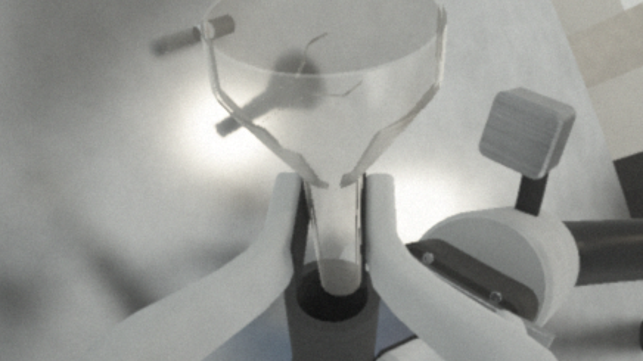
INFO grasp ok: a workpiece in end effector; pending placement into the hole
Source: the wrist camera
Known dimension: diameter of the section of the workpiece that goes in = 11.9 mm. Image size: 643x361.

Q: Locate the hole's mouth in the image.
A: (332, 293)
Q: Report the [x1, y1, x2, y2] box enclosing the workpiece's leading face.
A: [321, 265, 360, 295]
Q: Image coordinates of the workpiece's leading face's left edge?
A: (321, 280)
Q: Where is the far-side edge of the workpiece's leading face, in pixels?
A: (340, 265)
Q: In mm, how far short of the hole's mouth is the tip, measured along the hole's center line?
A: 2.0 mm
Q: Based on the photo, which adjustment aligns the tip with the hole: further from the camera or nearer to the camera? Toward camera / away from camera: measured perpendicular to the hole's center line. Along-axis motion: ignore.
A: nearer
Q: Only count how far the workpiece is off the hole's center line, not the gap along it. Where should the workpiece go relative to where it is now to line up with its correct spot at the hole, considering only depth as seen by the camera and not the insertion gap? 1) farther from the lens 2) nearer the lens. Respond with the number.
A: 2
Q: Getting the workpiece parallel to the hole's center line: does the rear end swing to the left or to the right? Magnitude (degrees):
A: 3° right
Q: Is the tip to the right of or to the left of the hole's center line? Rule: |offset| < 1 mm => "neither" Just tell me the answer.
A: right
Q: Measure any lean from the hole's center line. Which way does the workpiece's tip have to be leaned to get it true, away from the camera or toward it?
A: Toward
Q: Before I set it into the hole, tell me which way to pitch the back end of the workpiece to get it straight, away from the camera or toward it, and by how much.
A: Away from the camera by 2°
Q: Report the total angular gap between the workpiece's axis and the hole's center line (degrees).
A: 4
